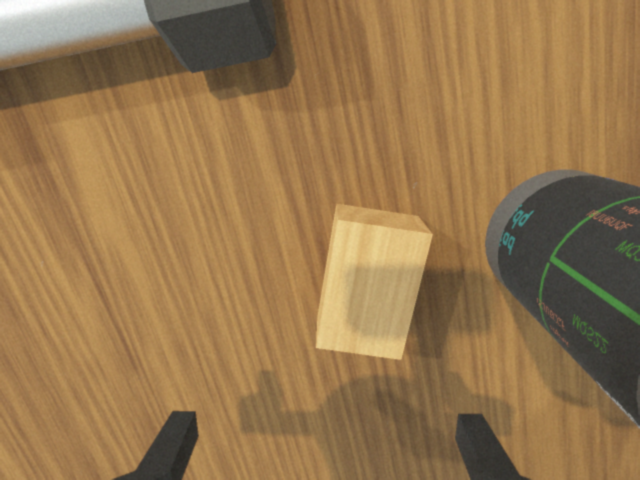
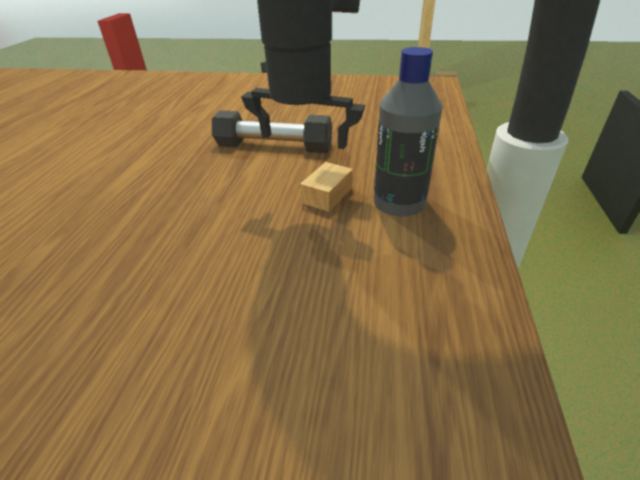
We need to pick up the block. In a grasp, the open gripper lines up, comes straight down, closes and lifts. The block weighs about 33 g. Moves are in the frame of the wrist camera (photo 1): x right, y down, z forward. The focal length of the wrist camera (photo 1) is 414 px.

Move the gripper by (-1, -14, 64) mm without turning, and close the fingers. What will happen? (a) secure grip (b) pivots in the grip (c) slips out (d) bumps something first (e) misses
c
